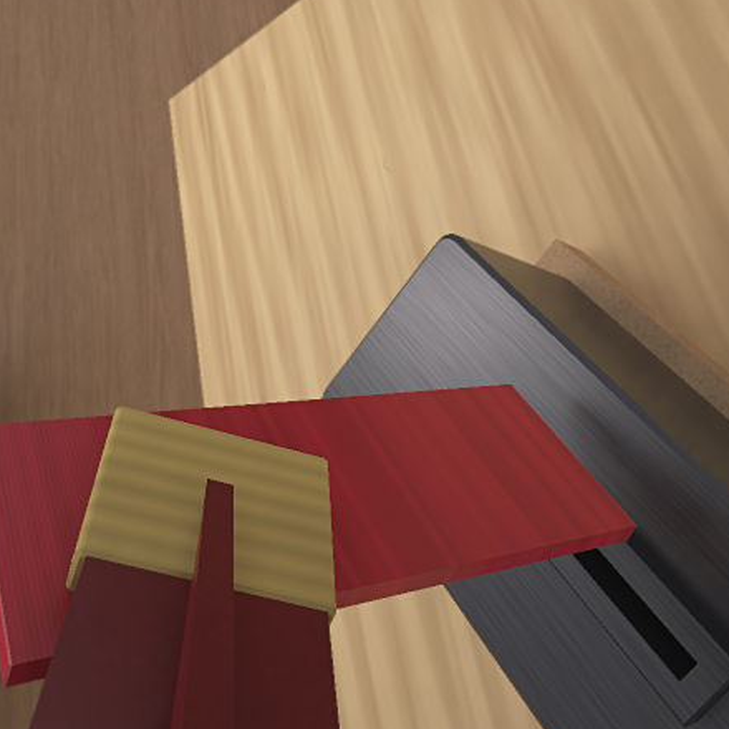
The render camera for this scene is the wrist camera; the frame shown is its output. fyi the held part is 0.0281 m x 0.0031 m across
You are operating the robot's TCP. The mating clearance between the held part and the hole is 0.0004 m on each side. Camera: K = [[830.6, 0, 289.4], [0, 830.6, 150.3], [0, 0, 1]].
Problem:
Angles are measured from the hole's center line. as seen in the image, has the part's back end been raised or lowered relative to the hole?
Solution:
it's been lowered.
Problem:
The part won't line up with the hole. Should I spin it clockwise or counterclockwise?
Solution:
Spin it 2° clockwise.
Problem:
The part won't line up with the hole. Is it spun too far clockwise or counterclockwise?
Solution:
It's spun 2° too far counterclockwise.
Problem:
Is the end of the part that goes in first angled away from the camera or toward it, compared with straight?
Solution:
toward
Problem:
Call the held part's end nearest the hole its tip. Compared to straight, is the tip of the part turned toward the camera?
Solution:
Yes
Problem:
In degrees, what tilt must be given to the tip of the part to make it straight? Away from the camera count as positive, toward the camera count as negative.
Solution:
+17°
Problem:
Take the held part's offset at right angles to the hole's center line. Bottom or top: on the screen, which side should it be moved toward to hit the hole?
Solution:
bottom
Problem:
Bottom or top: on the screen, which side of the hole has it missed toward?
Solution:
top
